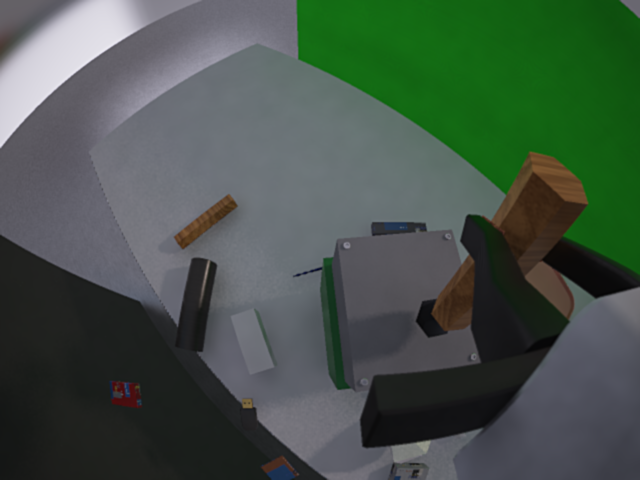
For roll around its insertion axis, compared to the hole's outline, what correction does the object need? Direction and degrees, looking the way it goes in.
Counterclockwise 7°

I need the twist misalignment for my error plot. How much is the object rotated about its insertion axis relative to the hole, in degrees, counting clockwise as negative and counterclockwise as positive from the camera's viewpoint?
-7°

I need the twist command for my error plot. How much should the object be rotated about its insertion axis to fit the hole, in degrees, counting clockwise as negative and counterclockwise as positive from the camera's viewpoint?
7°

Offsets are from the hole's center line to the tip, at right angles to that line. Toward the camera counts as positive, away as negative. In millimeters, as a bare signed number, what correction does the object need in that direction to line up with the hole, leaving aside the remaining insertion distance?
3.9

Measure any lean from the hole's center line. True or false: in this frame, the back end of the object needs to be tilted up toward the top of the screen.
False

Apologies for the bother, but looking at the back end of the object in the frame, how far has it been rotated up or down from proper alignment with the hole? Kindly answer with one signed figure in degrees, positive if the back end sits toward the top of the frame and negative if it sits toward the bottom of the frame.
+14°
